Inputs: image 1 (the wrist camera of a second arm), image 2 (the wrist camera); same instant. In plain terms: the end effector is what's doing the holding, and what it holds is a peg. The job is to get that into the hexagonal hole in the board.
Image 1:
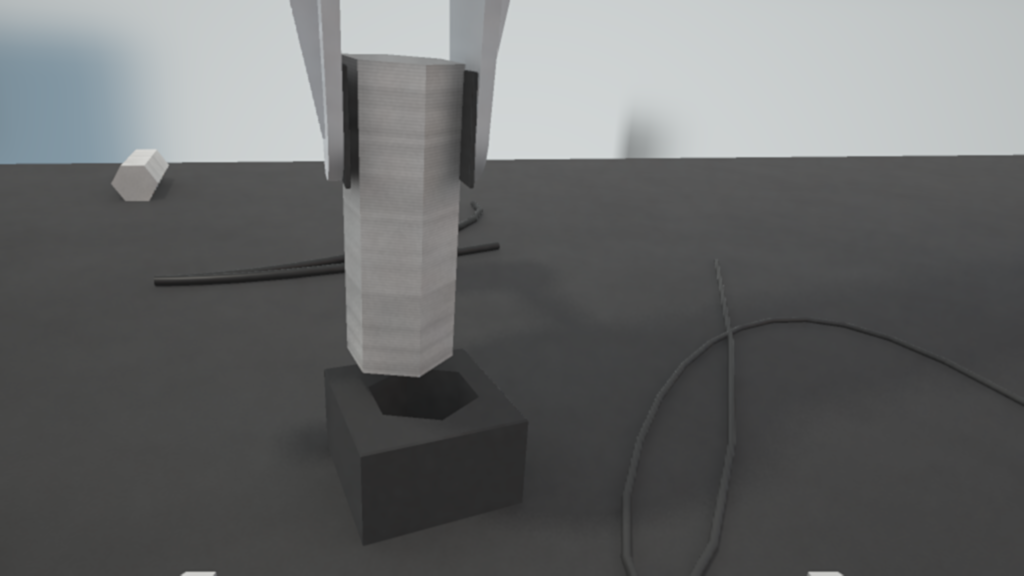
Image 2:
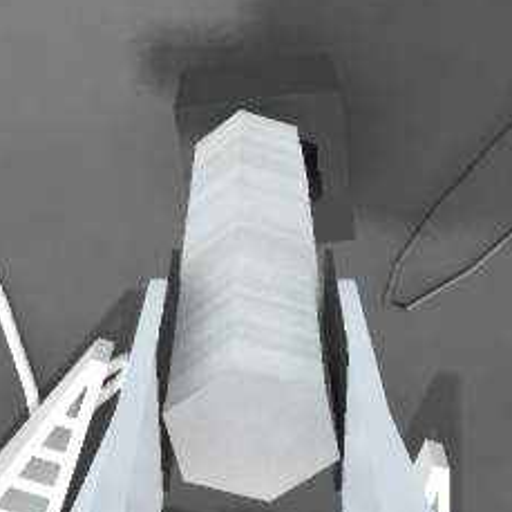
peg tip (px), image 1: (399, 351)
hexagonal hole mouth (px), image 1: (423, 391)
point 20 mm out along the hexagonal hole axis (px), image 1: (424, 313)
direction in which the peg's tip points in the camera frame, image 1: [-0.08, 0.92, 0.39]
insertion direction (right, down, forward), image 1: [-0.06, 0.94, 0.34]
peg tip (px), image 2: (251, 160)
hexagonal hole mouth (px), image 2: (270, 176)
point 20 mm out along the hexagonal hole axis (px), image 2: (272, 229)
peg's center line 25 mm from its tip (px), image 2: (252, 236)
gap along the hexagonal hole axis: 7 mm
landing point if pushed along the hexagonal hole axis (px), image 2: (251, 144)
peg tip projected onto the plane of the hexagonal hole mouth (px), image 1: (400, 377)
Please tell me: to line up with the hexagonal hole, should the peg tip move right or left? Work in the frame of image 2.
right
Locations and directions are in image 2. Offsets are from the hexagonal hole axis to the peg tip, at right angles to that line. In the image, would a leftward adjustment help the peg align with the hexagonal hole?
No
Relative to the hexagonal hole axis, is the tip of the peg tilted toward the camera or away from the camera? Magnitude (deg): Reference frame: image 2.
toward, 3°
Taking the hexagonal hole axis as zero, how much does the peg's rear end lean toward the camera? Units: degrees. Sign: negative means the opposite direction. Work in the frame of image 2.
-3
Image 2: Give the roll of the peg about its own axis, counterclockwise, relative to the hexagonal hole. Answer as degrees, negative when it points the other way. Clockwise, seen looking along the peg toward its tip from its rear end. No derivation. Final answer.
+3
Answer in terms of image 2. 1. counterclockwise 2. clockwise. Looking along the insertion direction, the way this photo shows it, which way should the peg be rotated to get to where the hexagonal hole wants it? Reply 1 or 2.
2
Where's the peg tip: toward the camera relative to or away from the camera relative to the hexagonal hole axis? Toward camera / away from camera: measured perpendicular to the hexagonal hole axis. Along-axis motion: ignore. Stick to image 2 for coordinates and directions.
toward
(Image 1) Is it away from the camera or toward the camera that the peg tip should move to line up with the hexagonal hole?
toward
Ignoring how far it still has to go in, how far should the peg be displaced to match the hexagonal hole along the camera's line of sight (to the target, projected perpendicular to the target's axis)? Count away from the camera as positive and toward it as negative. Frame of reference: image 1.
-7 mm
